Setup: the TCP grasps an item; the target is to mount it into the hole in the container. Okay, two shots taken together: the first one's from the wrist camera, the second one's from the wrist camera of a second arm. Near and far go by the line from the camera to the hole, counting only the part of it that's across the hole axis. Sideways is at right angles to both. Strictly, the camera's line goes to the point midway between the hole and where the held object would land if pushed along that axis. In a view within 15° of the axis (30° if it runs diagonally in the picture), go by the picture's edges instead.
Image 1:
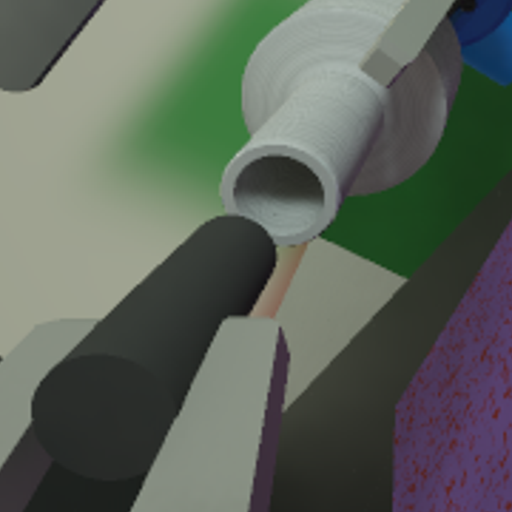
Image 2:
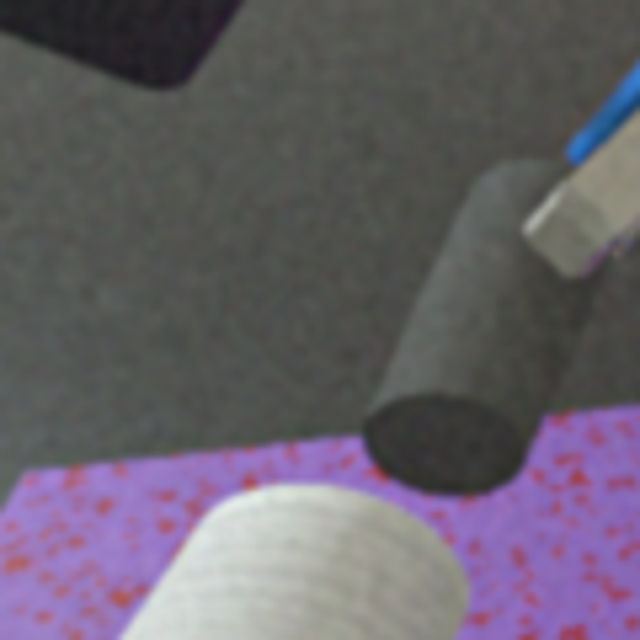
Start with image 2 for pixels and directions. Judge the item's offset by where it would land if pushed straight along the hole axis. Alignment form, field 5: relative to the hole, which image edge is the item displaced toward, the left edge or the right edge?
Right edge
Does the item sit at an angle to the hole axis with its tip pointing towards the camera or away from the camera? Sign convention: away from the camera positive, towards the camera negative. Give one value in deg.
1
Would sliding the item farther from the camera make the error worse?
No
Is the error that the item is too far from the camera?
No
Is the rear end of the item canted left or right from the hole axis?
Left
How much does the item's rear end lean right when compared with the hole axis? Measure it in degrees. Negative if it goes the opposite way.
-3
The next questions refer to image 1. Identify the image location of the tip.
[233, 254]
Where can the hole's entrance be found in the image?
[279, 196]
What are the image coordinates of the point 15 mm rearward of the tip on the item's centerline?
[171, 333]
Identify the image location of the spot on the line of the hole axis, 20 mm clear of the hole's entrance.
[213, 288]
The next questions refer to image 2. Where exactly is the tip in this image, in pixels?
[445, 447]
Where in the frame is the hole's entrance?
[335, 572]
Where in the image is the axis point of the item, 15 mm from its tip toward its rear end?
[506, 306]
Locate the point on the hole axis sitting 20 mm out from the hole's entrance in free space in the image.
[452, 359]
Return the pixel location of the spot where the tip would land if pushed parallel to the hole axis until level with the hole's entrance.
[381, 571]
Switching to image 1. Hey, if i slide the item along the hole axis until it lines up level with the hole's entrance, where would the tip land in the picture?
[266, 209]
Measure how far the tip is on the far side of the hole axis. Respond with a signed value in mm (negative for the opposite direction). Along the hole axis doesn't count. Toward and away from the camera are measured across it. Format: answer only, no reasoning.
3.3
